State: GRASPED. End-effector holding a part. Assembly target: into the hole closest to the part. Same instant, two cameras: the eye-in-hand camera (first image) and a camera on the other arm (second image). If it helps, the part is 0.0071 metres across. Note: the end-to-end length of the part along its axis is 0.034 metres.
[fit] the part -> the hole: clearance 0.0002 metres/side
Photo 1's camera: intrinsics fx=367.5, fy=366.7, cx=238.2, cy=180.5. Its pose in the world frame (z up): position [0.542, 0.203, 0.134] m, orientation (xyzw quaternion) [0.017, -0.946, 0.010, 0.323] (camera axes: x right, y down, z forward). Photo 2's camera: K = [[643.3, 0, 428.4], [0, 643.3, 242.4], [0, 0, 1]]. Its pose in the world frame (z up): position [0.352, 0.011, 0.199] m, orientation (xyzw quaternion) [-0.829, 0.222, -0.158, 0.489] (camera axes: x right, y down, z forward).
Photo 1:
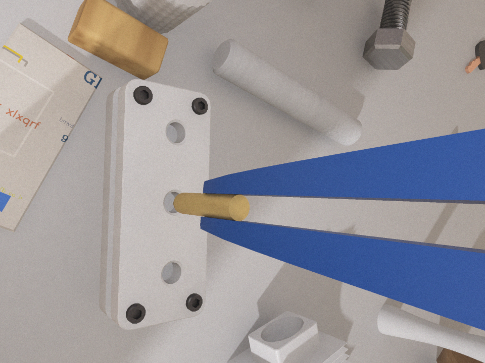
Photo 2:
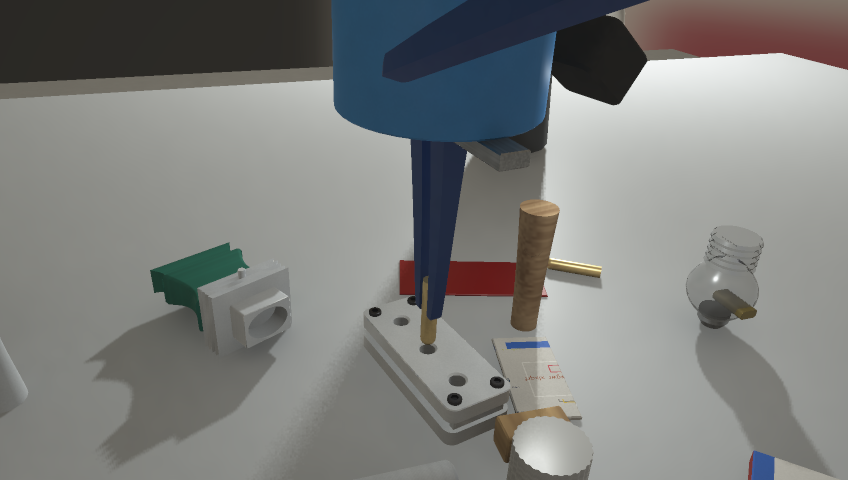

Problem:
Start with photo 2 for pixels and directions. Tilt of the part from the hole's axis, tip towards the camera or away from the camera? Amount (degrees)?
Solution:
0 deg

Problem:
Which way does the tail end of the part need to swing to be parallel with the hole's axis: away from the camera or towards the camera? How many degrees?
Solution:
0 deg
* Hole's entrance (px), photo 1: (175, 202)
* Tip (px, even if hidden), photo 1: (179, 202)
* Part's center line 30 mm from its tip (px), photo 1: (231, 207)
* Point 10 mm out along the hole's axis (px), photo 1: (189, 203)
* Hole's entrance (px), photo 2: (427, 348)
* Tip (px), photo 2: (427, 343)
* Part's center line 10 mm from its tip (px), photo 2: (428, 325)
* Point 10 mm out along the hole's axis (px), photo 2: (428, 330)
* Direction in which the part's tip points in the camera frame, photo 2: [-0.04, 0.88, 0.47]
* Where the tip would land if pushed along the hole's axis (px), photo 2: (427, 348)
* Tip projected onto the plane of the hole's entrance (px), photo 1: (175, 202)
